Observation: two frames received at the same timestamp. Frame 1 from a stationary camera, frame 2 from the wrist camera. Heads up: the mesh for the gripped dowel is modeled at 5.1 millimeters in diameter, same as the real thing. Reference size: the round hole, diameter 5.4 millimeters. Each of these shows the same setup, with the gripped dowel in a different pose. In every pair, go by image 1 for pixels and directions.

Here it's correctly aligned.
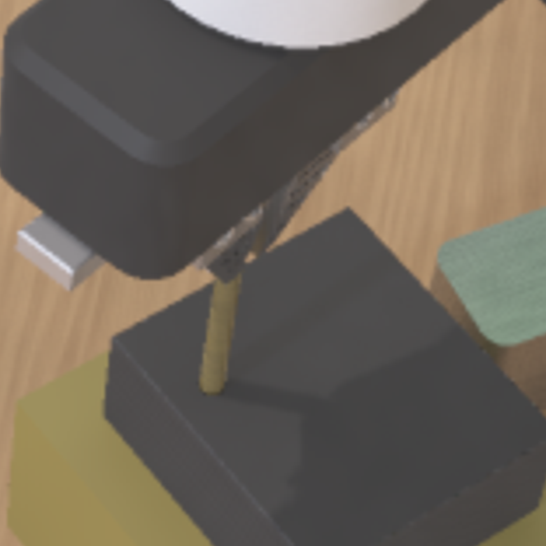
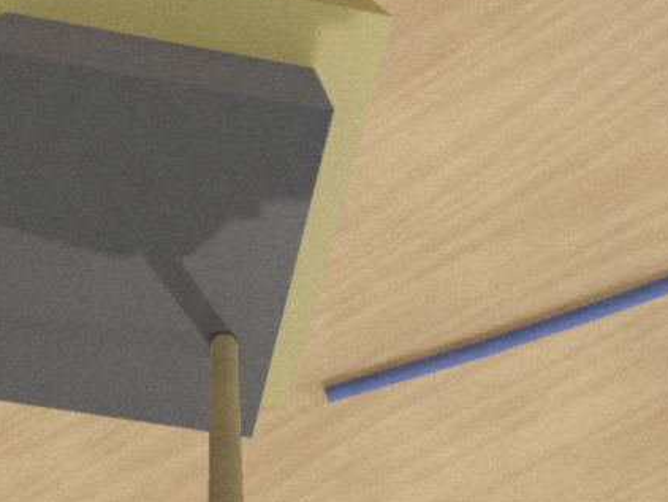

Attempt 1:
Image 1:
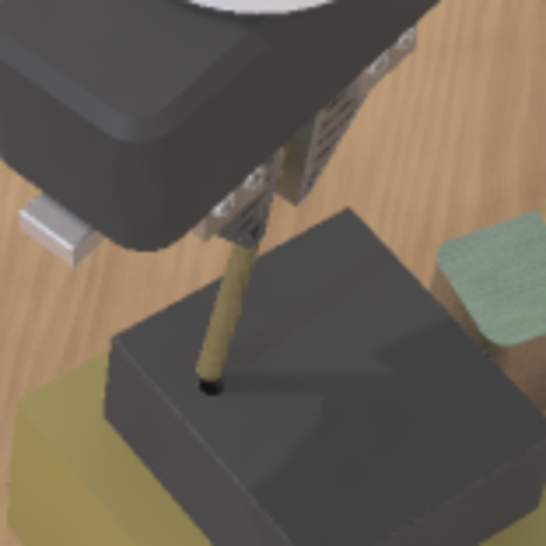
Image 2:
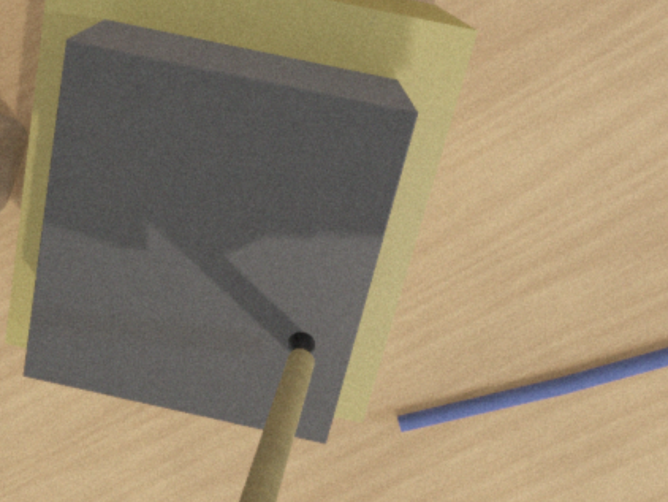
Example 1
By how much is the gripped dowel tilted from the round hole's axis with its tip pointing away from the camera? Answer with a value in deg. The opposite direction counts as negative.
-8
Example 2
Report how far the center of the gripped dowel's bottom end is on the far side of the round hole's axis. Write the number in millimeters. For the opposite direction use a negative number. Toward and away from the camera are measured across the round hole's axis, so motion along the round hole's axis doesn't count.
0.8
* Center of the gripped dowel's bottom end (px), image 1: [208, 370]
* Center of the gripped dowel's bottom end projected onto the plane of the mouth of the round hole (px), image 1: [207, 381]

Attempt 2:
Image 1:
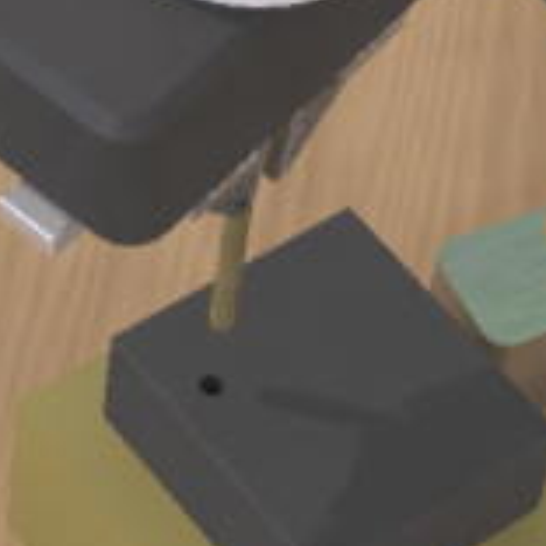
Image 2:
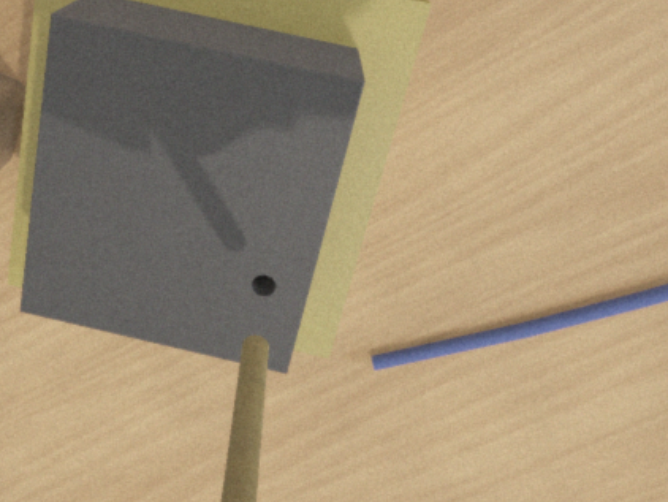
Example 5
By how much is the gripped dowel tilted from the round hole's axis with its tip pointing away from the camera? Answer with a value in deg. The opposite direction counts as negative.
1
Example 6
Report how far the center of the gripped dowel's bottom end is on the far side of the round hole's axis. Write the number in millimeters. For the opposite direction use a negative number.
0.0
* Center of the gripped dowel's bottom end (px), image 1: [221, 320]
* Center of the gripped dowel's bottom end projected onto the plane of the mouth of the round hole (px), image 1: [211, 385]

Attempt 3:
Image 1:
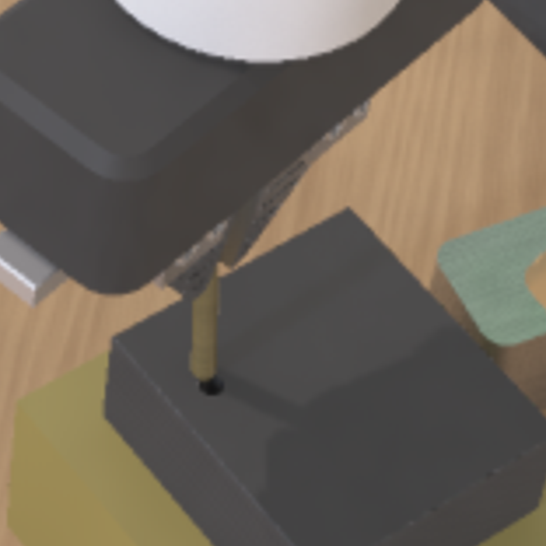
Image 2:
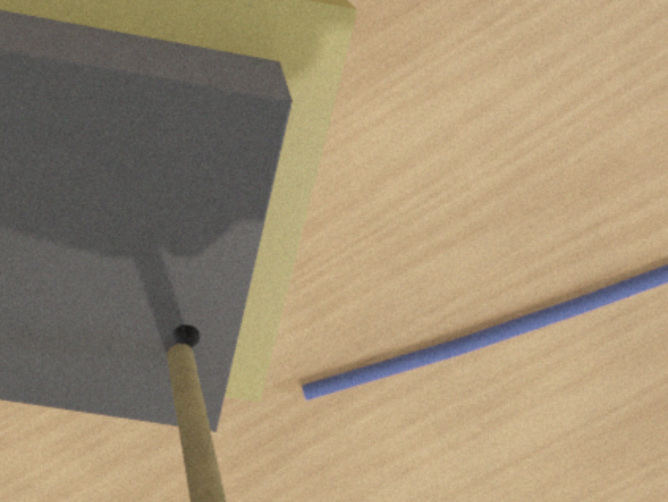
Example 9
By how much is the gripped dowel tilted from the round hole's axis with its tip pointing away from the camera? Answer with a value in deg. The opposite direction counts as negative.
9
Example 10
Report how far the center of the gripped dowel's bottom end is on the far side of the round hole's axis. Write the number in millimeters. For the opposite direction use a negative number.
2.9
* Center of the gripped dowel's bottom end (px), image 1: [203, 368]
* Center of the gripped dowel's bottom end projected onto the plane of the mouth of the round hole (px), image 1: [203, 372]

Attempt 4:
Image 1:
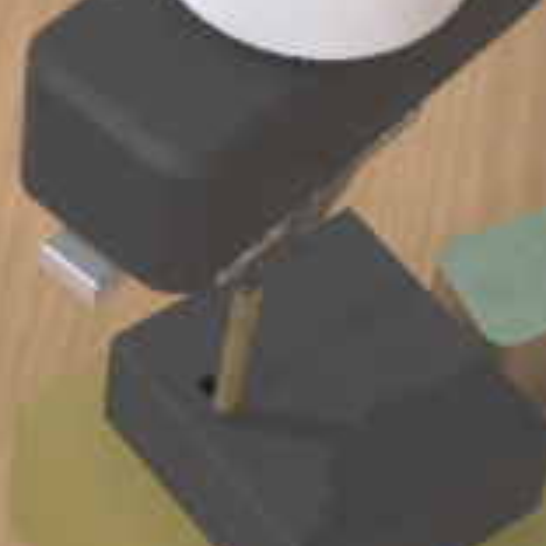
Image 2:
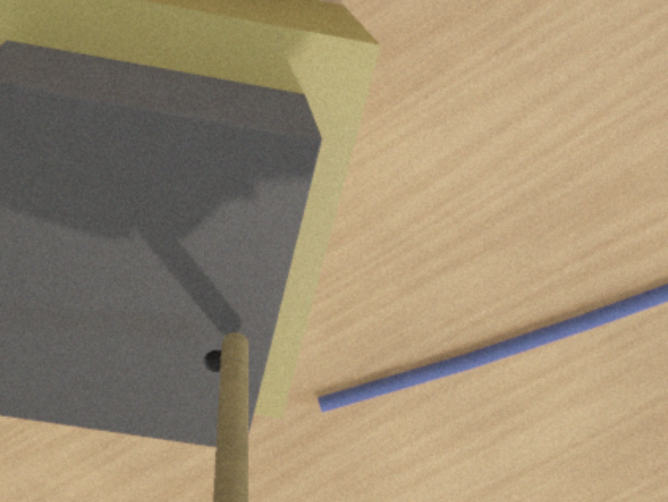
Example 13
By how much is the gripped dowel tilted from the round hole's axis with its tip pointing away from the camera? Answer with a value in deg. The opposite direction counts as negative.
-2
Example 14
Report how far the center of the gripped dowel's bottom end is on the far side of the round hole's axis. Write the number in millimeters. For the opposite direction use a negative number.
-6.8
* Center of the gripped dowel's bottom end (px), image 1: [226, 403]
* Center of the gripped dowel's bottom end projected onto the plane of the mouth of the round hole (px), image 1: [224, 414]

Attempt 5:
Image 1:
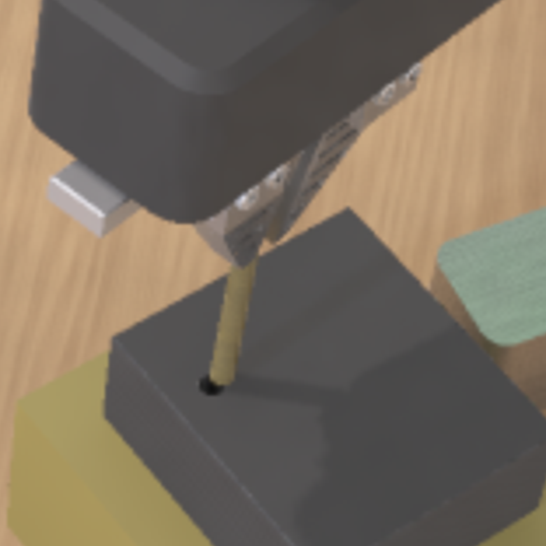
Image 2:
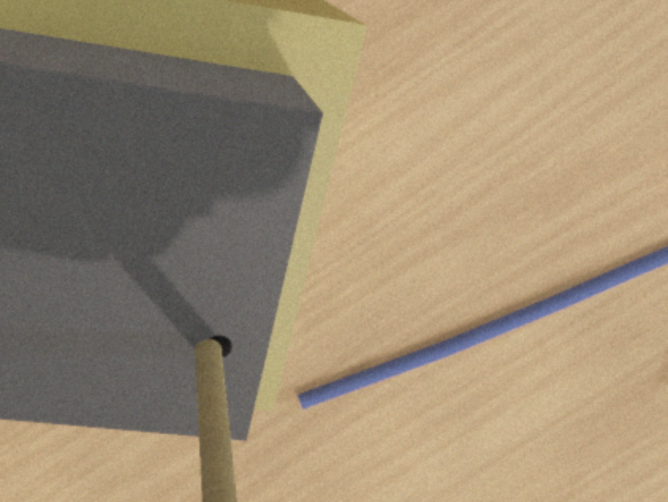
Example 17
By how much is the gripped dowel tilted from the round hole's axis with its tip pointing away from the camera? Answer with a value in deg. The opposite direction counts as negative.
-2
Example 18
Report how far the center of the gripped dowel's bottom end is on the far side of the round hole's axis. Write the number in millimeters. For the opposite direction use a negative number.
1.4
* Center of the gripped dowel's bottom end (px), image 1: [222, 375]
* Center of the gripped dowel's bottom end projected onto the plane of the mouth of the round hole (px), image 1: [221, 381]
